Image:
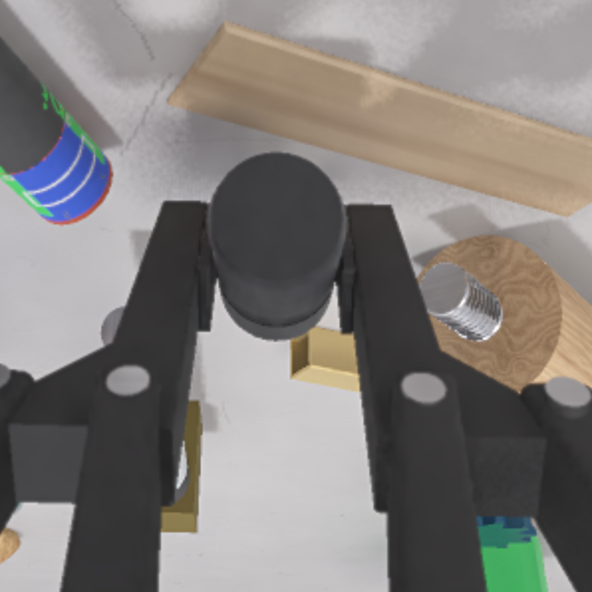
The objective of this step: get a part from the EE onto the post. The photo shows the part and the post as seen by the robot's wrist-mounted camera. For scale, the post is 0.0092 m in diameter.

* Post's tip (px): (126, 330)
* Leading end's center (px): (276, 282)
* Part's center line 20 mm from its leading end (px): (276, 251)
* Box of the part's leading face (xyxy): [219, 227, 332, 341]
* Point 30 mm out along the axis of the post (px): (107, 257)
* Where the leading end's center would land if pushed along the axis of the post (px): (273, 331)
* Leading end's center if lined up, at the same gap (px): (113, 280)

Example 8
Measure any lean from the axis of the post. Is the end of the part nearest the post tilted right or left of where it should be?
right

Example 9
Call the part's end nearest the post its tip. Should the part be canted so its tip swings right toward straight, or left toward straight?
Left

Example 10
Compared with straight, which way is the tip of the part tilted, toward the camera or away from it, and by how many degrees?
Away from the camera, 11.2°

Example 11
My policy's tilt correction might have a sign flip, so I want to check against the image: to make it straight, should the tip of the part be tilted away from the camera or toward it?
The tip should be tilted toward the camera.

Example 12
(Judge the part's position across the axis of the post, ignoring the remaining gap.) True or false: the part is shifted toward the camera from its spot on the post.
True

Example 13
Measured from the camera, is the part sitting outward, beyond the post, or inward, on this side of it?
Inward
